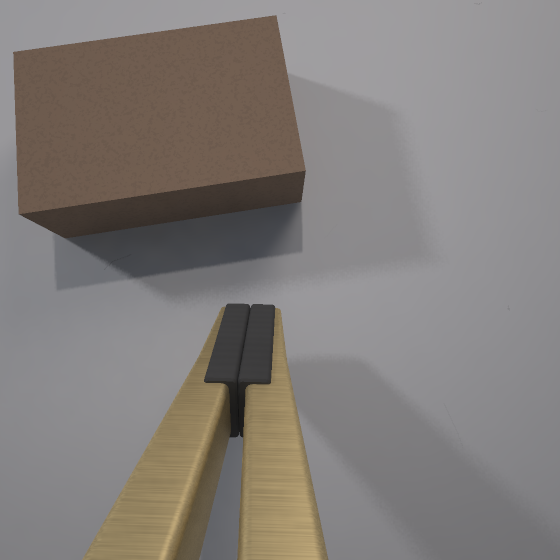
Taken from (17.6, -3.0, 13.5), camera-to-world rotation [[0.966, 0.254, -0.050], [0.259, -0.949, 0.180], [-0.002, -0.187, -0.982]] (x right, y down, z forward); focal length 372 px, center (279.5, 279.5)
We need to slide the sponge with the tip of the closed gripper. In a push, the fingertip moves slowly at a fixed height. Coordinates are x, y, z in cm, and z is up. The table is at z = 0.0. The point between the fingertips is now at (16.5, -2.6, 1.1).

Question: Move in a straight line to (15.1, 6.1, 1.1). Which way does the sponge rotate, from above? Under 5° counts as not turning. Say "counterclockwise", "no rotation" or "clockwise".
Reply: counterclockwise

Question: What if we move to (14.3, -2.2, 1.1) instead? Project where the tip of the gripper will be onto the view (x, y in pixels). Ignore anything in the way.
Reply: (191, 301)

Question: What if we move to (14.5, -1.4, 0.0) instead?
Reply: (208, 284)
